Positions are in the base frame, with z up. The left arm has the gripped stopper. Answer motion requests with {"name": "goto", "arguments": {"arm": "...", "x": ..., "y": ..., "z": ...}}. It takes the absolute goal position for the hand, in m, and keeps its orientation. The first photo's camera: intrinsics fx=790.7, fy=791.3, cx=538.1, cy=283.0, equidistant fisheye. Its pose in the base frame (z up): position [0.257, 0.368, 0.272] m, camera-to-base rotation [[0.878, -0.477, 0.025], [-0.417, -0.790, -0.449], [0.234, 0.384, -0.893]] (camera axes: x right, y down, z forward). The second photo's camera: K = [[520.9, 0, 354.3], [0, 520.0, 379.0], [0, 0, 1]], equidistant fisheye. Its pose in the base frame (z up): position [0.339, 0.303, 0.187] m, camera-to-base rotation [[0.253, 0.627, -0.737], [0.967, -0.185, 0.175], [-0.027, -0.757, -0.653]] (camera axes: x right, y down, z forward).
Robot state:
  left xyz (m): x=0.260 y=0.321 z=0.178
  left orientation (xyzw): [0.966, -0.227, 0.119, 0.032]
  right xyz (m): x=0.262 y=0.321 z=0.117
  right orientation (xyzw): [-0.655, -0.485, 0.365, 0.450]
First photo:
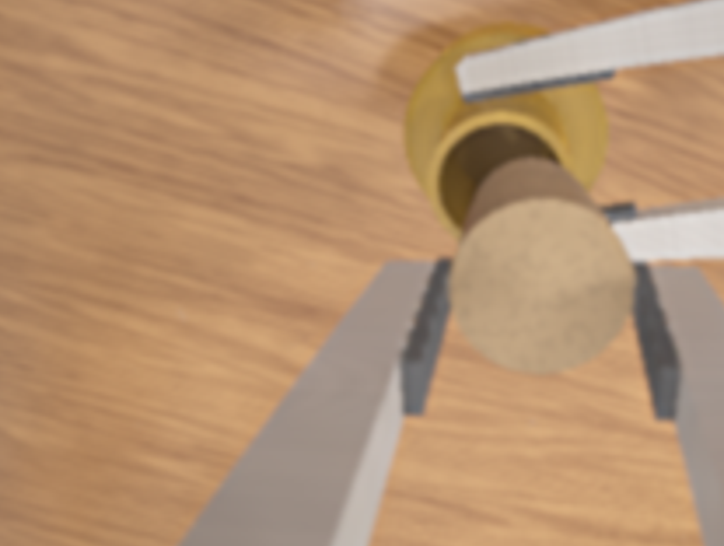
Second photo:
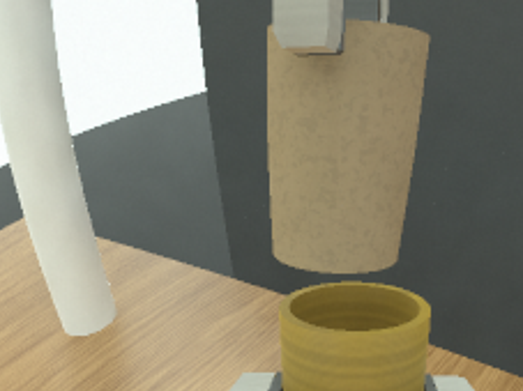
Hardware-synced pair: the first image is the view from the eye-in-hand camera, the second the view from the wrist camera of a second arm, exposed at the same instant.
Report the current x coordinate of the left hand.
0.260
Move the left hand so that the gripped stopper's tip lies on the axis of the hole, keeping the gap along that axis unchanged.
{"name": "goto", "arguments": {"arm": "left", "x": 0.256, "y": 0.325, "z": 0.177}}
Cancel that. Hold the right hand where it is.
{"name": "goto", "arguments": {"arm": "right", "x": 0.262, "y": 0.321, "z": 0.117}}
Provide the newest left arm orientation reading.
[0.966, -0.227, 0.119, 0.032]
